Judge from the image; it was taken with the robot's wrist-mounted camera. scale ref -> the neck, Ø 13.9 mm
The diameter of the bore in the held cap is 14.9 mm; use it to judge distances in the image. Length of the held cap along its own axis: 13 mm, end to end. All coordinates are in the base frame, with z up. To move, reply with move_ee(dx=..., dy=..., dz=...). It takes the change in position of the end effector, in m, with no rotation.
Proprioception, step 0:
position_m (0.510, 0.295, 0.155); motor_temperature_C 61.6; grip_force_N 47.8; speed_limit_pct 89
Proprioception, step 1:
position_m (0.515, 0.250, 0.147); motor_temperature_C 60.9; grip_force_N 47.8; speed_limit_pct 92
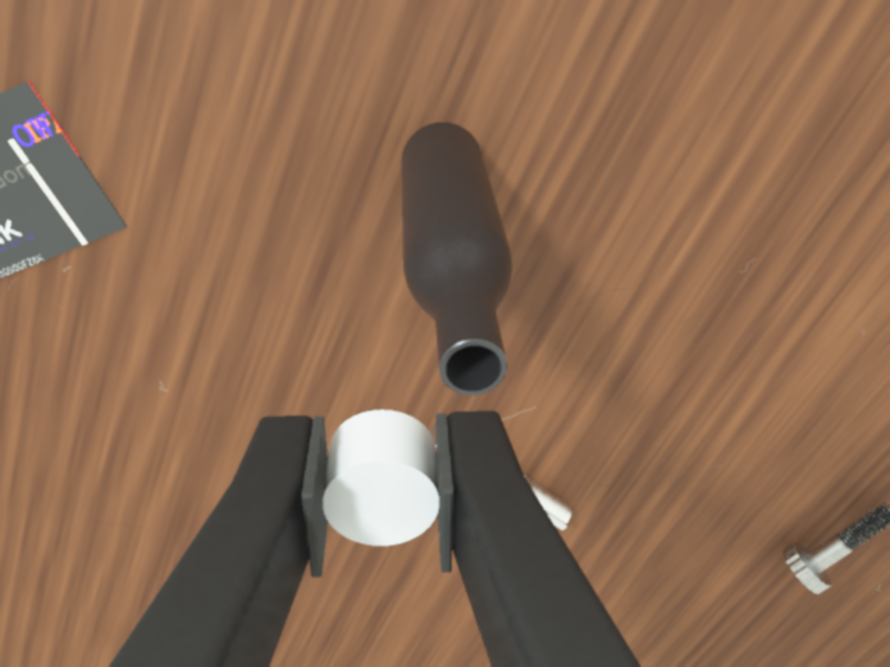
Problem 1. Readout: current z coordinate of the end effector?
0.147
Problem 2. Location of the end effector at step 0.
(0.510, 0.295, 0.155)
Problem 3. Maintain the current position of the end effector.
move_ee(dx=0.000, dy=0.000, dz=0.000)
